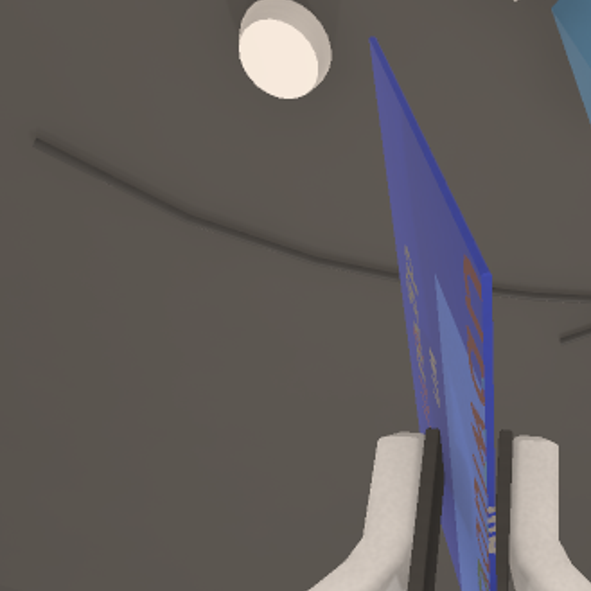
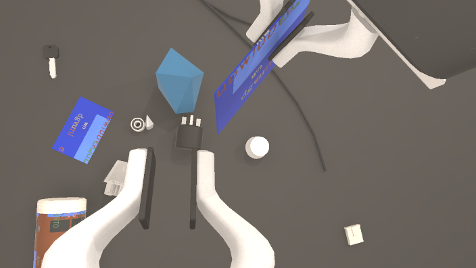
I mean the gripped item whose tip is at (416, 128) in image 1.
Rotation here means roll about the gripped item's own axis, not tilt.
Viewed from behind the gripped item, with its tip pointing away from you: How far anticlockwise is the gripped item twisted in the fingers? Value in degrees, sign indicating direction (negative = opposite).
-19

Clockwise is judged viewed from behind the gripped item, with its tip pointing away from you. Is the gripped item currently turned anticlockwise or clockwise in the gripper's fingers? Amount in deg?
Clockwise, 19°
